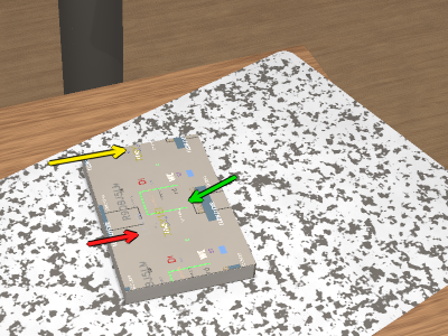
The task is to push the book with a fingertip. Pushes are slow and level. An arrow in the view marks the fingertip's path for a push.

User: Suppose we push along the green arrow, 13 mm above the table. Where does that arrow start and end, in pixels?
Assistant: From (234, 177) to (191, 200)

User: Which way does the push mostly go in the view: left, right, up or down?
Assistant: left

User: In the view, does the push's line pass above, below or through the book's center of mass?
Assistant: Through it

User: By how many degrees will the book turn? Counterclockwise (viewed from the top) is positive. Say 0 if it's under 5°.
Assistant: 0
